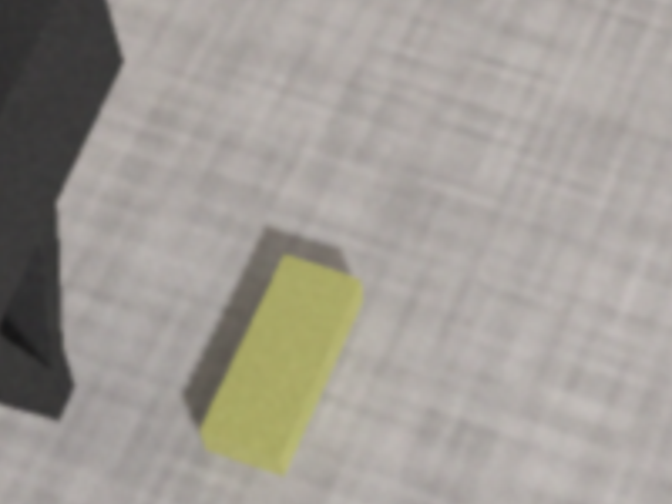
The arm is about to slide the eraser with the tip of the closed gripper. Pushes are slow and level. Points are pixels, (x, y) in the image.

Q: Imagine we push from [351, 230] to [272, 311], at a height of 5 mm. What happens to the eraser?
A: It slides, and turns counterclockwise by about 10° (seen from above).
